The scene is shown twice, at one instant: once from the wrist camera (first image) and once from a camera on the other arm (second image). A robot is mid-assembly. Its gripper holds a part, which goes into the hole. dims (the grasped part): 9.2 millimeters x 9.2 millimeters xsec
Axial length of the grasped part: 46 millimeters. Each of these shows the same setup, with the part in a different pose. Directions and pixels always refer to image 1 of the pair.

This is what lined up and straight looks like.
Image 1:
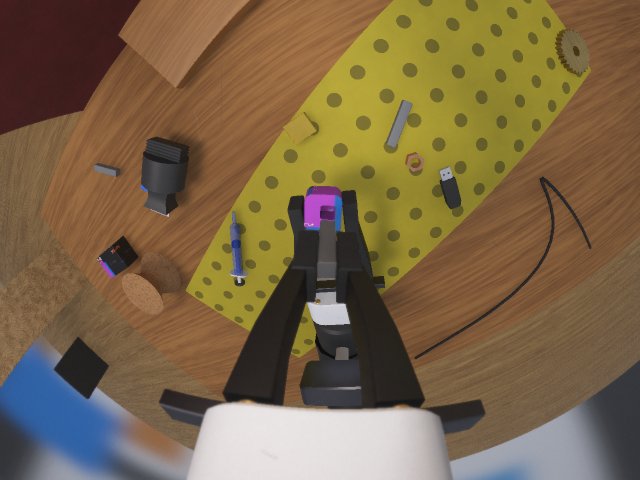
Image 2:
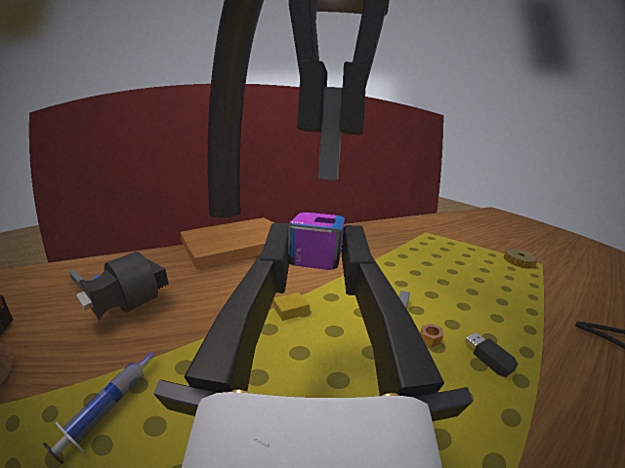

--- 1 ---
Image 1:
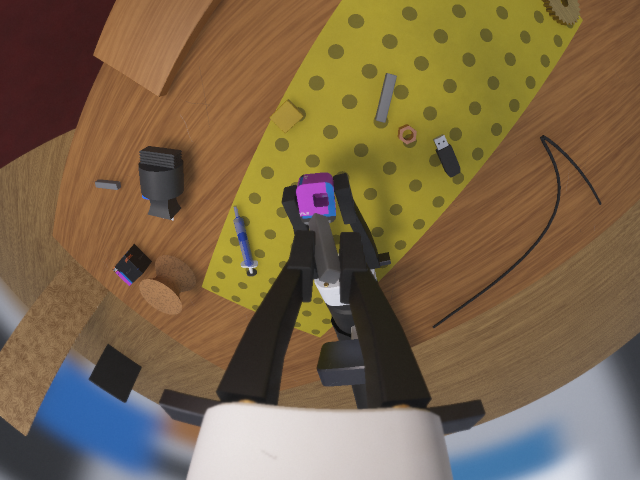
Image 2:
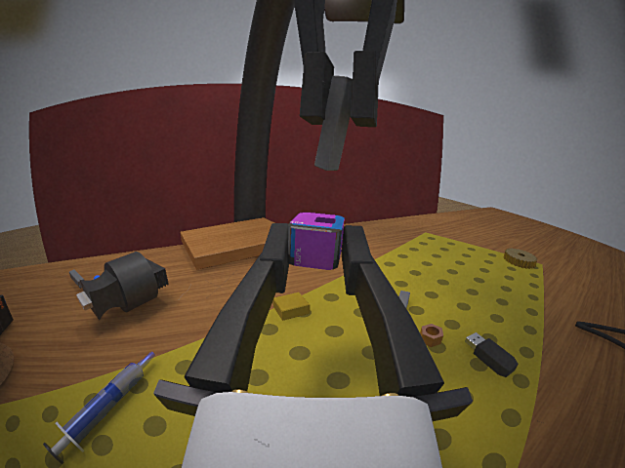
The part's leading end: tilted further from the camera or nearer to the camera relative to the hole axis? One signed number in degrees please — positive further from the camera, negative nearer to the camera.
-6
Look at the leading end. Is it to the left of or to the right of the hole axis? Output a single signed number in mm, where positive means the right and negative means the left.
-1.5
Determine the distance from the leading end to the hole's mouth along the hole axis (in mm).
26.6
